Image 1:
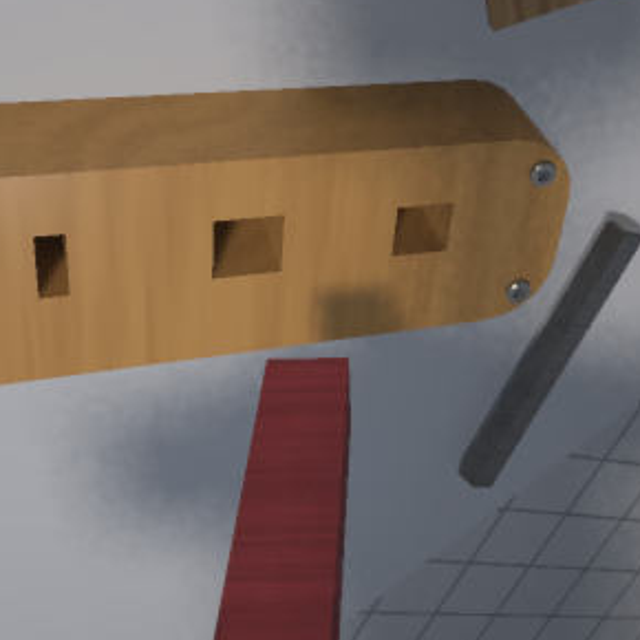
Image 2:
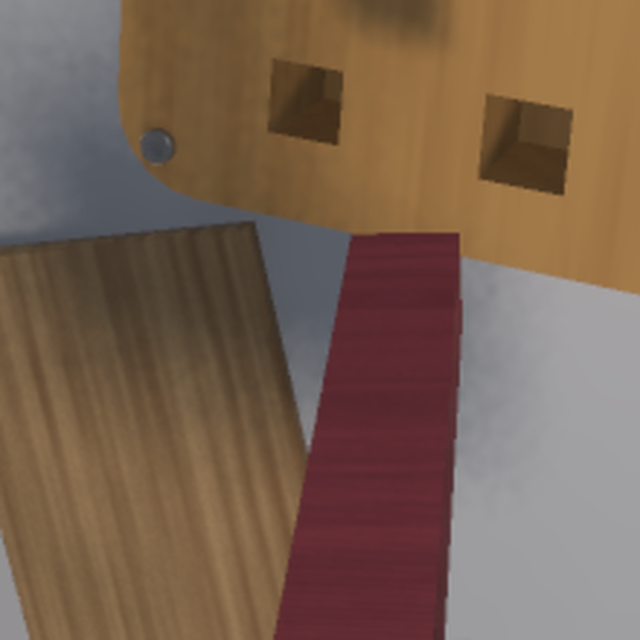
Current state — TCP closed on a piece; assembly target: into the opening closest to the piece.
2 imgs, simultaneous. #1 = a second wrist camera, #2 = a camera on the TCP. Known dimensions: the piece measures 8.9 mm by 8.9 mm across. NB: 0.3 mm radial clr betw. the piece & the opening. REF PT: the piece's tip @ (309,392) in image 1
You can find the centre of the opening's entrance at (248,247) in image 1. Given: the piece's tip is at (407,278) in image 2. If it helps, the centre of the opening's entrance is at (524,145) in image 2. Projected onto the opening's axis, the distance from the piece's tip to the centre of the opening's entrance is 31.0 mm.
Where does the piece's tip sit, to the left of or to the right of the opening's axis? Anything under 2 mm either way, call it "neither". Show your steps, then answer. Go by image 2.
Tip at (407,278), opening at (524,145)
Gap along the axis ≈ 31.0 mm
Pushed straight in, it lands at (518,167)
Its miss has a component of 7.0 px to the left
Scale that way ≈ 9.29 px/mm
Offset = 7.0 / 9.29 = 0.8 mm
Answer: neither

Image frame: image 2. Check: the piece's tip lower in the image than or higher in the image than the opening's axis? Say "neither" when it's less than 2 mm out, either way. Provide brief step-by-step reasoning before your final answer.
Tip at (407,278), opening at (524,145)
Gap along the axis ≈ 31.0 mm
Pushed straight in, it lands at (518,167)
Its miss has a component of 23.2 px toward the bottom of the picture
Scale that way ≈ 9.28 px/mm
Offset = 23.2 / 9.28 = 2.5 mm
Answer: lower

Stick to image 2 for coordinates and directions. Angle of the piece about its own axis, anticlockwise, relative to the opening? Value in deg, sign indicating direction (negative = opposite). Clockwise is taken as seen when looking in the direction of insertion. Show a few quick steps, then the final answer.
Across its tip, its midline runs from (354,279) to (461,277)
Matched to the opening, that would run from (354,275) to (461,281)
So it's rolled about 5° anticlockwise
Answer: 5

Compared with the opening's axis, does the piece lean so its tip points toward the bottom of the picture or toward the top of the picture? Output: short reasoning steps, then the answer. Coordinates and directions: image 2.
Tip at (407,278)
30 mm back along its center line: (376,540)
If it were straight, that would be at (234,452)
The difference has a component of 84.7 px toward the bottom of the picture
At about 14.18 px/mm, that's 84.7 / 14.18 = 6.0 mm
Its tail end leans asin(6.0 / 30) = 12° that way, so its tip points toward the top of the picture
Answer: up

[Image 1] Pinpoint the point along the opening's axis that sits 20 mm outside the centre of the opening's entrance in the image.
(281,345)

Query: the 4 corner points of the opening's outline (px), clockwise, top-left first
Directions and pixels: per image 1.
(213,221), (284,215), (281,271), (212,279)

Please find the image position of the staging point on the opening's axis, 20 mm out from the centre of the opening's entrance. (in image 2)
(460,207)

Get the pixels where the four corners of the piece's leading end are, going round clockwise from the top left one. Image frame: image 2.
(351,233), (459,232), (462,321), (357,323)

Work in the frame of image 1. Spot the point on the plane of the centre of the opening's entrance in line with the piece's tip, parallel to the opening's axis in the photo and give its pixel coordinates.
(252,231)
